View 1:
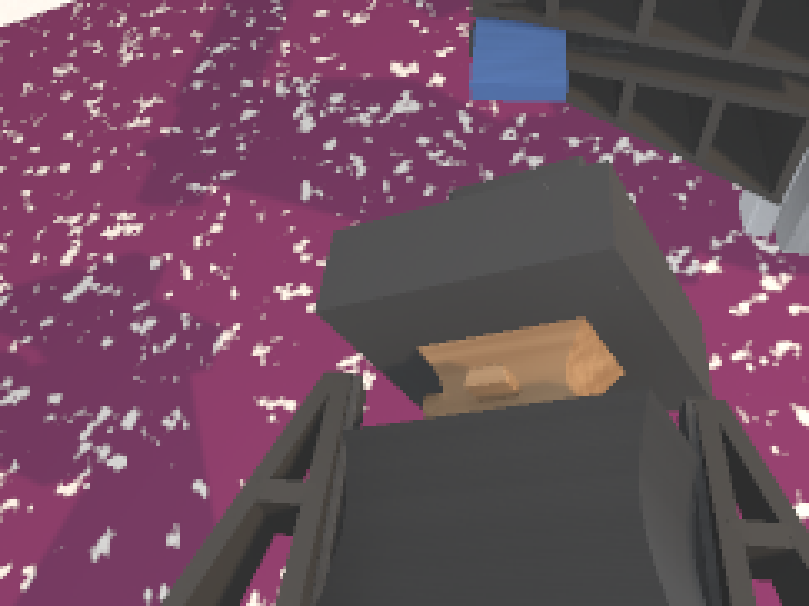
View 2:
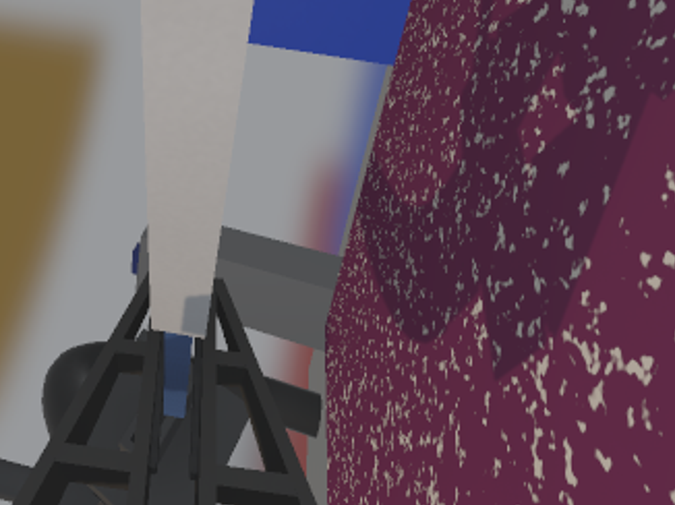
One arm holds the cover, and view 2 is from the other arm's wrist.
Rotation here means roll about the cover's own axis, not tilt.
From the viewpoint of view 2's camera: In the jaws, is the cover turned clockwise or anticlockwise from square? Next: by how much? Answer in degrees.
25° clockwise
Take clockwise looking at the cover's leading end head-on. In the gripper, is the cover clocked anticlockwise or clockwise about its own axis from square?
clockwise
